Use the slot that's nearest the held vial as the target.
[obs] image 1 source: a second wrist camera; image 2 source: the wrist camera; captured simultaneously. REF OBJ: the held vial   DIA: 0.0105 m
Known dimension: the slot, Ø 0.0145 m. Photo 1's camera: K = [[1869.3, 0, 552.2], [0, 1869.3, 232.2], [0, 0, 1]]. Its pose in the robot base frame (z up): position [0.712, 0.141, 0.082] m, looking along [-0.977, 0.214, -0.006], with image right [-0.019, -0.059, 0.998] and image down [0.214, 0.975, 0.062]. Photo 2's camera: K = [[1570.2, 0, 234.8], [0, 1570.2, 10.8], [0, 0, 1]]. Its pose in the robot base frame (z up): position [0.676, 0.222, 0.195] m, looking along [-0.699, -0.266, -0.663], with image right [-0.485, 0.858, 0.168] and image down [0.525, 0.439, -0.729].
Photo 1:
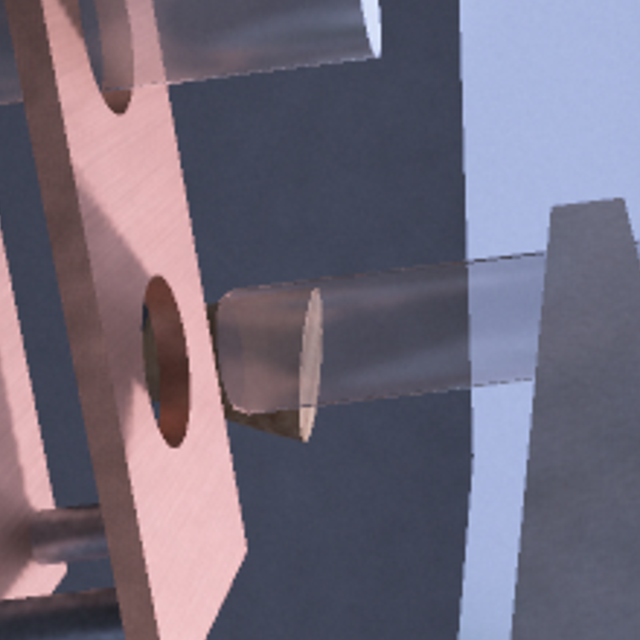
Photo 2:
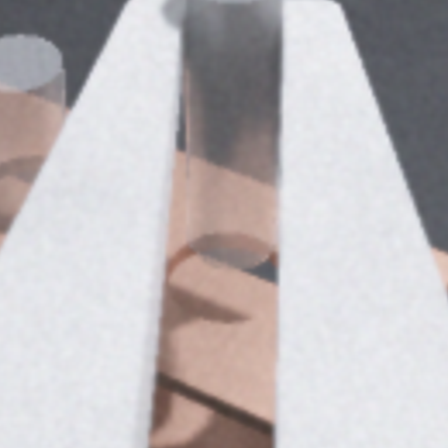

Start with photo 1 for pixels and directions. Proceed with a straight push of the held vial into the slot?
Yes. It's lined up and straight, so slide it straight in.
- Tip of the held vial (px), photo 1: (230, 352)
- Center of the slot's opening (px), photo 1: (167, 361)
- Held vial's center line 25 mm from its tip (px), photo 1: (528, 316)
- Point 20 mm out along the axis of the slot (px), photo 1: (406, 332)
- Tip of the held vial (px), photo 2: (232, 240)
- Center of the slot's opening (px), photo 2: (227, 276)
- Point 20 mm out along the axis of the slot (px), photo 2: (227, 149)
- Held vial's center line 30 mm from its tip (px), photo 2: (233, 36)
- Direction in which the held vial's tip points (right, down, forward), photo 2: [-0.01, 0.80, 0.60]
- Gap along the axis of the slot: 5.1 mm
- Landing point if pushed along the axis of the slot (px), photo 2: (232, 271)
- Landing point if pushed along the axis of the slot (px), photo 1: (170, 359)
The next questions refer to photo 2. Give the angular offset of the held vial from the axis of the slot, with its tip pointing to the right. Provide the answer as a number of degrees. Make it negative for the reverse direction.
0
